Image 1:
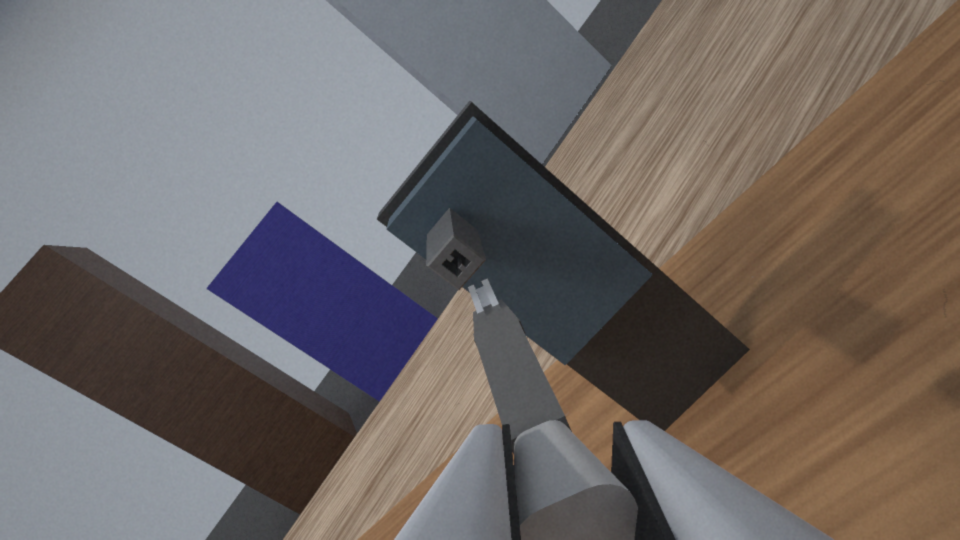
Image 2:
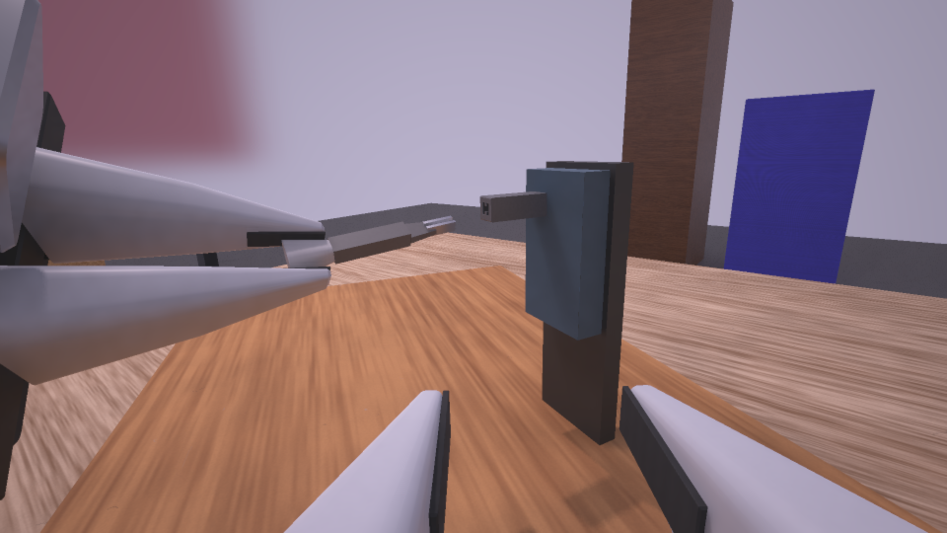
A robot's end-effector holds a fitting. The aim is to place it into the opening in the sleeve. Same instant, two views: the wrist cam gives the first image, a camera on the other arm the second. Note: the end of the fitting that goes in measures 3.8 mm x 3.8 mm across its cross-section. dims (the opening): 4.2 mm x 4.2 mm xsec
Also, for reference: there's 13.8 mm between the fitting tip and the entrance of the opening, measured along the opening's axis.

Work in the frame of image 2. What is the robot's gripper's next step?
Swing the fitting's tail end 6° up in the image, pivoting on its tip. Turn it 27° counterclockwise, as seen from its tail end. Move the fitting 4 mm up in the image and 1 mm away from the camera. Then guide it straight in.

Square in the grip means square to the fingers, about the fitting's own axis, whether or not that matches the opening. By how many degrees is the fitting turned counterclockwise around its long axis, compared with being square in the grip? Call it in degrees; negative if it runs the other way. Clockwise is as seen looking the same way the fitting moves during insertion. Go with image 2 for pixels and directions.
21
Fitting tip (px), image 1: (481, 291)
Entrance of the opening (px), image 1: (456, 263)
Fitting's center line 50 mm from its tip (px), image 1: (569, 507)
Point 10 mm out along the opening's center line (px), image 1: (458, 280)
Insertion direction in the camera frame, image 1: [-0.09, -0.33, 0.94]
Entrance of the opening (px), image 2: (485, 209)
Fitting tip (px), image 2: (453, 223)
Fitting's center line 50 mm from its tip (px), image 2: (299, 258)
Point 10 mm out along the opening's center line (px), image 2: (460, 211)
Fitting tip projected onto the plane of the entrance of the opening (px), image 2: (488, 219)
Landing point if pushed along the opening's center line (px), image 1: (475, 266)

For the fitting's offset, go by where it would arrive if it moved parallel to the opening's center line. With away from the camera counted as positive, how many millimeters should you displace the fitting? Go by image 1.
-1 mm
